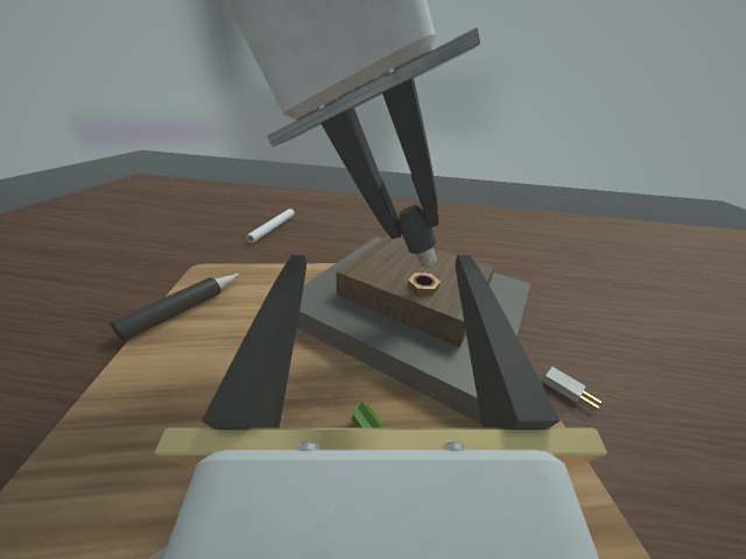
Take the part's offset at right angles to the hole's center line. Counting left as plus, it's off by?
-1.3 mm
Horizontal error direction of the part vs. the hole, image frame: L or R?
R
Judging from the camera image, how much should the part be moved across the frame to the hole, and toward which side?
1.3 mm toward the left
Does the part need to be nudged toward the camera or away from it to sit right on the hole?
Away from it
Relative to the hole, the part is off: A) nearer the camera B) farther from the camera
A
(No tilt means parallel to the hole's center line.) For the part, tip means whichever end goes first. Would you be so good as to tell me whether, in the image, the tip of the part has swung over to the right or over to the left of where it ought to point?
It has swung 26° over to the right.
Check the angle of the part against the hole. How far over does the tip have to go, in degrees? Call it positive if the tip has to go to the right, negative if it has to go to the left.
-26°
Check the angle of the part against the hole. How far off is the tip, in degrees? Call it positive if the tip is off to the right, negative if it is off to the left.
+26°
